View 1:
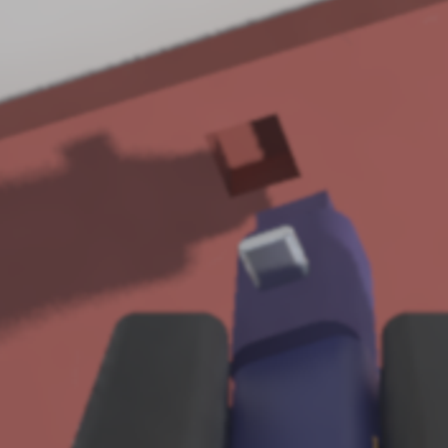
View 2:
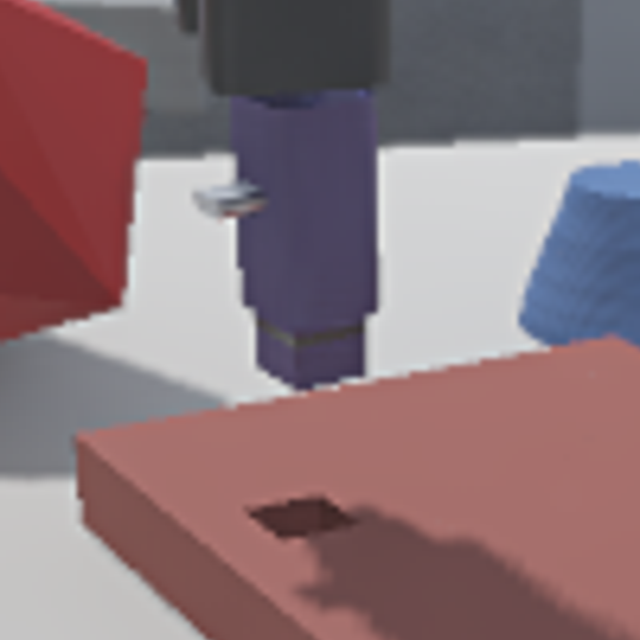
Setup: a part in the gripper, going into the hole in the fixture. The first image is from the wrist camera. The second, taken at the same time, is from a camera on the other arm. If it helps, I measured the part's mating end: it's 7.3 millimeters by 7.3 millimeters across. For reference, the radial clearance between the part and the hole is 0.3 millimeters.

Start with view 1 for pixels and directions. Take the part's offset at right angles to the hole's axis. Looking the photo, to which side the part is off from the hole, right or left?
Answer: Right
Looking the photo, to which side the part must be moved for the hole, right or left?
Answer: Left
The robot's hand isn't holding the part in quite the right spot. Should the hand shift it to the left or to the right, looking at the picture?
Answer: It should shift it to the left.
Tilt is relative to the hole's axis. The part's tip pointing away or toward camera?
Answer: away
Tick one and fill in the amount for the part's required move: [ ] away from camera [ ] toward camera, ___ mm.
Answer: Toward camera, 2 mm
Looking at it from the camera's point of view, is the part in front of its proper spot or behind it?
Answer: behind
